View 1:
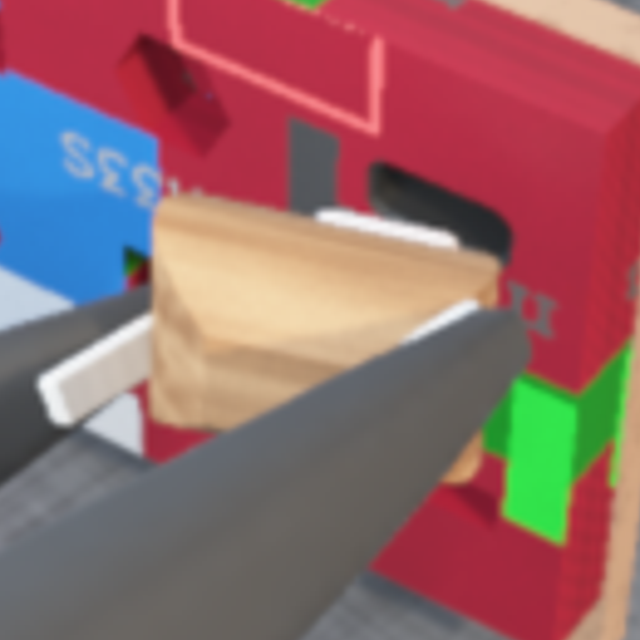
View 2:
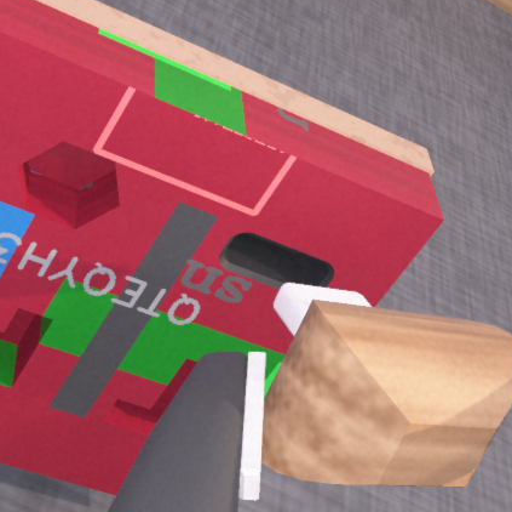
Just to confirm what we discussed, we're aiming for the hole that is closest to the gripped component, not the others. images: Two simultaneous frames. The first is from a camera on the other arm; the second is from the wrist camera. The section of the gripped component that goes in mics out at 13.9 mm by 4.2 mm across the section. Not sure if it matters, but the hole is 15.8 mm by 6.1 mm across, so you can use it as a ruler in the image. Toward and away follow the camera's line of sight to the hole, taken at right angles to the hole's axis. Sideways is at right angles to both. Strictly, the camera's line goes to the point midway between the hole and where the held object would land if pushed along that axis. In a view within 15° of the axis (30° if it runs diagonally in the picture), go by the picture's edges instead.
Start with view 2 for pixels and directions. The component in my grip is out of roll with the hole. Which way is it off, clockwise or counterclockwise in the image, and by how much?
Counterclockwise, by 3.2°.

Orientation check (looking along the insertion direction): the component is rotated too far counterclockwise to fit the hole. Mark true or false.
True

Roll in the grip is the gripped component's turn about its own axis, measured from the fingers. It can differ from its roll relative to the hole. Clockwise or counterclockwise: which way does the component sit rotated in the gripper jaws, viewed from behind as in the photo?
Clockwise

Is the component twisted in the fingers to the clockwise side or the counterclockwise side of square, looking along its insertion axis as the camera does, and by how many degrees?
the clockwise side, 22.4 degrees

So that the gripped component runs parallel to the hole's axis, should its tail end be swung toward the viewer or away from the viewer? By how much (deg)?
Away, 1.4°

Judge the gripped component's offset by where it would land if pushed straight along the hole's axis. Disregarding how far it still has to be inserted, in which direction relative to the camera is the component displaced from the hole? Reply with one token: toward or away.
toward

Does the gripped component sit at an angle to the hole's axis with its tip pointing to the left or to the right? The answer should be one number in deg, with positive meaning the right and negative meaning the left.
-20.0

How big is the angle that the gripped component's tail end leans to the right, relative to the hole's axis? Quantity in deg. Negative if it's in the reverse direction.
20.0

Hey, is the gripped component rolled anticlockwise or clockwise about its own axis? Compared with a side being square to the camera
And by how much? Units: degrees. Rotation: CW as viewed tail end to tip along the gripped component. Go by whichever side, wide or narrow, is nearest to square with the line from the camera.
Anticlockwise, 34.6°
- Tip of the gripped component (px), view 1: (388, 241)
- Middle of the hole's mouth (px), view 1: (438, 215)
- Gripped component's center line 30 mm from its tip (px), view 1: (284, 389)
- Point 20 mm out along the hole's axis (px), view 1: (324, 324)
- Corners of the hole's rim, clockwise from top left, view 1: (372, 161), (508, 221), (504, 269), (371, 209)
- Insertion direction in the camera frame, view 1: [0.50, -0.60, 0.62]
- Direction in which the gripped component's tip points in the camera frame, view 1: [0.23, -0.51, 0.83]
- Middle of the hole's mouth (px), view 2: (277, 266)
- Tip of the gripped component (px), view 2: (317, 299)
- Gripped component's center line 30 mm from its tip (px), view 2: (431, 447)
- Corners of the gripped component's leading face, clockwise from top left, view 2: (283, 281), (361, 292), (349, 316), (271, 306)
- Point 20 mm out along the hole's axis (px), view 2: (290, 365)
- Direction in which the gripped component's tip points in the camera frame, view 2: [-0.43, -0.48, 0.77]
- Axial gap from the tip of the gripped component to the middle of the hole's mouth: 12.1 mm
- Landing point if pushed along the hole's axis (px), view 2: (307, 242)
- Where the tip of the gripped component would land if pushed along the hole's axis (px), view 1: (456, 176)

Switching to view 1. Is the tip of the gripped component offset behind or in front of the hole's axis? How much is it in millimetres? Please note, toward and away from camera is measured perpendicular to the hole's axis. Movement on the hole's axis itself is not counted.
In front, 5.8 mm

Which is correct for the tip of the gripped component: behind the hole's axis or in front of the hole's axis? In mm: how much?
In front, 5.8 mm

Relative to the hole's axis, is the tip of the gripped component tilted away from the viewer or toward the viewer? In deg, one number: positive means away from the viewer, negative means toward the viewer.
19.3

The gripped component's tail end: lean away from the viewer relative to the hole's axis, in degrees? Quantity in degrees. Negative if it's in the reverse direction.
-19.3
